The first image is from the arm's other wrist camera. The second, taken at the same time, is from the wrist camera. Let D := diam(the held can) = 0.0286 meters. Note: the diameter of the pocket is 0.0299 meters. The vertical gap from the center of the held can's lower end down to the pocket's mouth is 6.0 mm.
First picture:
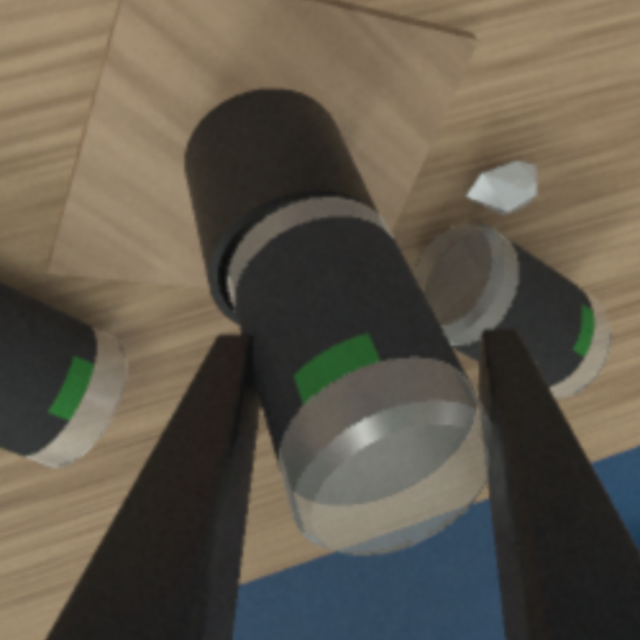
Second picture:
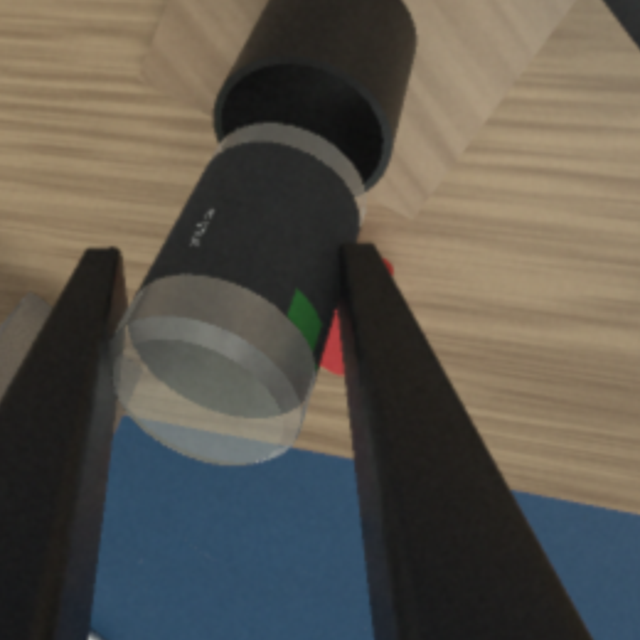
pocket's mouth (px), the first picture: x=301, y=265
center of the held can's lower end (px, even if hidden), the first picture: x=309, y=259
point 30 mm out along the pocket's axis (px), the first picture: x=344, y=393
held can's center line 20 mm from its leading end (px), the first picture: x=343, y=342
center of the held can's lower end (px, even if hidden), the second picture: x=289, y=183
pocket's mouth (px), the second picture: x=300, y=134
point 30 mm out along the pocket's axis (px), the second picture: x=255, y=251
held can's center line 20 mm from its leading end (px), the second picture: x=255, y=262
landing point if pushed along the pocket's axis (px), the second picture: x=296, y=162
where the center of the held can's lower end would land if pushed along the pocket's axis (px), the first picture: x=302, y=237
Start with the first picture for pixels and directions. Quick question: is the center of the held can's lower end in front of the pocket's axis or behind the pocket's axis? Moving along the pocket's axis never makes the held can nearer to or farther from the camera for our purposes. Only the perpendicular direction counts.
in front
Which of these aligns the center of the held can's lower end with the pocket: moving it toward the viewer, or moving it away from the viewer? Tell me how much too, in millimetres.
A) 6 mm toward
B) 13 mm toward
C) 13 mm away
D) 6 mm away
D
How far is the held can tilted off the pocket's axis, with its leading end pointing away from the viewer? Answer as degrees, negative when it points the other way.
0
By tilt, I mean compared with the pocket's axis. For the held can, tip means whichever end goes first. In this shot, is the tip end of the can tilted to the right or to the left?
It's tilted to the left.
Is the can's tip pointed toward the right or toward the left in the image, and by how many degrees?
Toward the left, 2°
